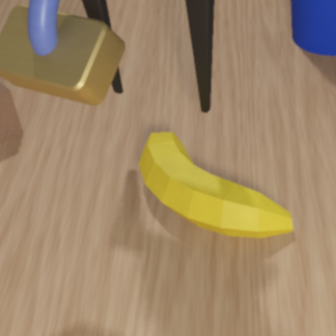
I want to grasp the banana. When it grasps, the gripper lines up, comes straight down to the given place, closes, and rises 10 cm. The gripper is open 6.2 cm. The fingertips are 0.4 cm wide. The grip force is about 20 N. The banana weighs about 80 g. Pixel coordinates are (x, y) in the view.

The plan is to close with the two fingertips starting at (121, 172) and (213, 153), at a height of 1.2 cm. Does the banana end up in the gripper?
Yes.
